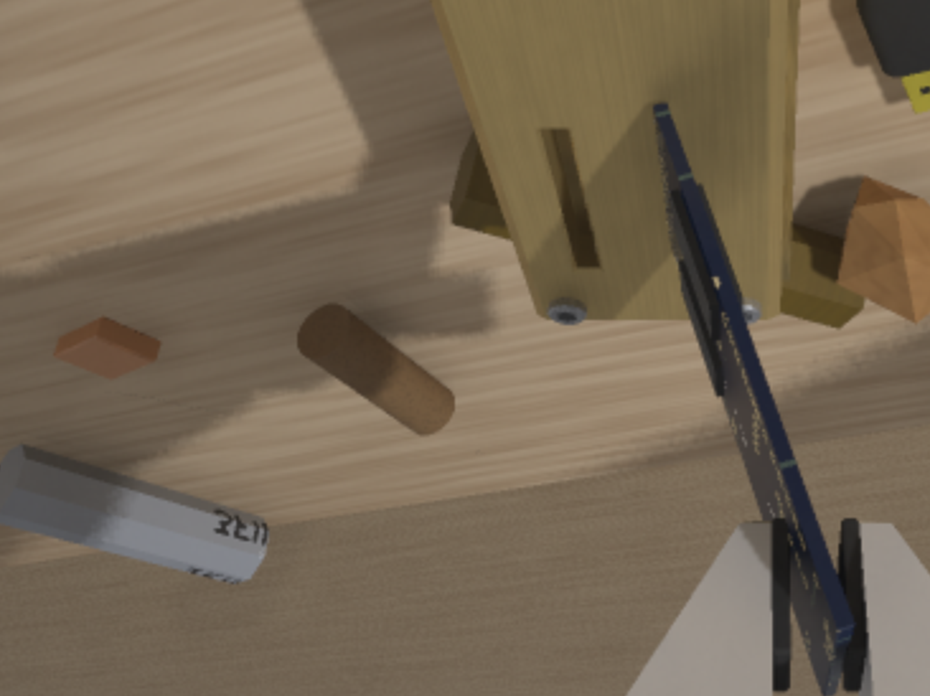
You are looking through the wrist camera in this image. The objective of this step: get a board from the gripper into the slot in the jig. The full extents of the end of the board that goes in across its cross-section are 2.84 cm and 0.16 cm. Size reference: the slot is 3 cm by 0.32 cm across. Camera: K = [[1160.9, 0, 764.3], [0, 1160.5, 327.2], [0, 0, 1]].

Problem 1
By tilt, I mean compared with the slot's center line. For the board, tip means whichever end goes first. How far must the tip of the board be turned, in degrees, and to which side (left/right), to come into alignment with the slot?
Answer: 18 degrees, right

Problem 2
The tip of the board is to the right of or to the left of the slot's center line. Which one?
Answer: Right

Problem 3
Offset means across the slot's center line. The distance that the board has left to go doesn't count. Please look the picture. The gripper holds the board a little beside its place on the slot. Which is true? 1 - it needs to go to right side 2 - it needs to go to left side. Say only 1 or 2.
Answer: 2

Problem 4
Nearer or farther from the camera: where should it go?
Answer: farther

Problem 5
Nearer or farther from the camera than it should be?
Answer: nearer
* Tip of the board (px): (668, 179)
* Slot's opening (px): (572, 207)
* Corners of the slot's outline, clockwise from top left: (539, 130), (567, 130), (600, 271), (576, 271)
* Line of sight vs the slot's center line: 55°
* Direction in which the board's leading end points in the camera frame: [-0.31, -0.83, 0.46]
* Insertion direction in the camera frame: [0.00, -0.87, 0.49]
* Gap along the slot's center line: 0.5 mm
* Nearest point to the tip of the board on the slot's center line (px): (572, 210)
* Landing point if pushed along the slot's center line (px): (668, 176)
